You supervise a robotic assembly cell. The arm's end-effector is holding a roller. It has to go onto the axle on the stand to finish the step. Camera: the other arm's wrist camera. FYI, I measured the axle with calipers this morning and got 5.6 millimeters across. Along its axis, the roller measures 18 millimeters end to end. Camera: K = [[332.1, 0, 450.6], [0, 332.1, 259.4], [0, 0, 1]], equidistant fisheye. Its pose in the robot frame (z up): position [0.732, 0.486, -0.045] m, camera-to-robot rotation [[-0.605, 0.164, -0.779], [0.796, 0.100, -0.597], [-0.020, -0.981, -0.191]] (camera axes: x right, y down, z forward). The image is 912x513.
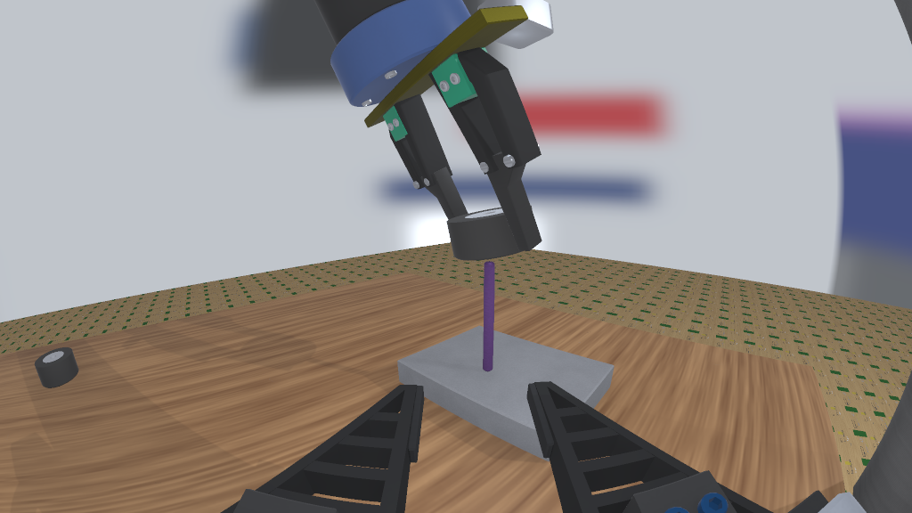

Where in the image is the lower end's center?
(495, 248)
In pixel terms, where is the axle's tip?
(489, 261)
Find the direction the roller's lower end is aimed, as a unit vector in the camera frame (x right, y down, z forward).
[0.20, 0.96, 0.21]
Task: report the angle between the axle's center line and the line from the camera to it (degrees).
78.6°
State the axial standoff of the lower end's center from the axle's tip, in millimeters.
6.4 mm
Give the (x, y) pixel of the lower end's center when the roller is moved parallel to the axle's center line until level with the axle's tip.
(495, 261)
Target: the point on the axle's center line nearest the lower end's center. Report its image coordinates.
(489, 249)
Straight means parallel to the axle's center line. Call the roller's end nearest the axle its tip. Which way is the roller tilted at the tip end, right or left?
Right
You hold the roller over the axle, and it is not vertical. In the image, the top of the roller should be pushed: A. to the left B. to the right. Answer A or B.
B
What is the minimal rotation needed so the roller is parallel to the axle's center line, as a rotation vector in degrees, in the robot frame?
[-7, -8, 0]
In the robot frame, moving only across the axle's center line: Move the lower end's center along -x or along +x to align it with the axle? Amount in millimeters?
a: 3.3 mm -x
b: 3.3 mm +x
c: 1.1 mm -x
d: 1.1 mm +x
b
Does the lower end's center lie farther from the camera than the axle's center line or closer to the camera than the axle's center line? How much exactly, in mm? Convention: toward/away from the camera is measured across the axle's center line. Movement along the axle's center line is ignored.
Unclear from this view: probably between 2.0 mm closer and 9.0 mm farther. I'd look again from closer, or from another side.
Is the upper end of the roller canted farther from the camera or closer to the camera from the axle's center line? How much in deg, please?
Closer, 2.9°
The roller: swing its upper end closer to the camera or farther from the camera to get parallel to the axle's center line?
Farther
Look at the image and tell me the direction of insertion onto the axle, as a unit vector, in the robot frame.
[0.00, 0.00, -1.00]
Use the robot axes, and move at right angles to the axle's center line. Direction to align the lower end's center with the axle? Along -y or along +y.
-y
